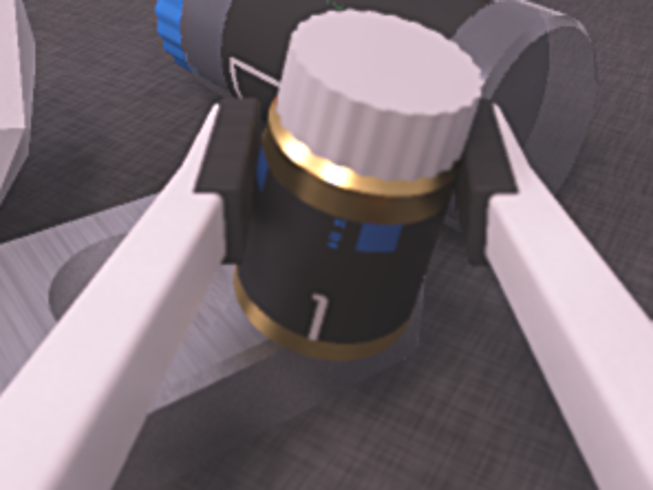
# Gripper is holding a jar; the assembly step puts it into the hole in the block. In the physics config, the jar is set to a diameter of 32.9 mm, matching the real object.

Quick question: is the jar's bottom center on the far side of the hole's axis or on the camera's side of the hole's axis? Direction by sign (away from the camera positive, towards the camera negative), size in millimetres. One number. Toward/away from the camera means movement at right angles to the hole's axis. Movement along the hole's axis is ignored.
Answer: -10
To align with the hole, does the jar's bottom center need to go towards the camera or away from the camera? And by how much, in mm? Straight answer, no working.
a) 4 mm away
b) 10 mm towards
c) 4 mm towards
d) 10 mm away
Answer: d
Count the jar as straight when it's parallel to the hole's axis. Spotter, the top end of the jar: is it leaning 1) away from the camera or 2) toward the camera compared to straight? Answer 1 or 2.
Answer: 2
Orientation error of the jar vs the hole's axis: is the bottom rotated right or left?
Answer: left
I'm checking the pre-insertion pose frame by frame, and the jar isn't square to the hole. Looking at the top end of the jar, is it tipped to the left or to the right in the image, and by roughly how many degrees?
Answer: To the right, about 9°
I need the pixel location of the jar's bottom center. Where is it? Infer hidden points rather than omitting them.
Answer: [320, 295]
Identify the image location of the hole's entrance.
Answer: [143, 284]
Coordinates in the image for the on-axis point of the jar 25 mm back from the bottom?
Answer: [351, 185]
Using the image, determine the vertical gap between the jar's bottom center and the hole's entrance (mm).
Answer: 5
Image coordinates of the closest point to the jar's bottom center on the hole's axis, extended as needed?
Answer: [142, 264]
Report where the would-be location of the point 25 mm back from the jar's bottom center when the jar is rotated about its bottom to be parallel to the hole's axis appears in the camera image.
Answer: [327, 176]
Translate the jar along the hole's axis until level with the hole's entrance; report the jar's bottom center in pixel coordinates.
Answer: [319, 316]
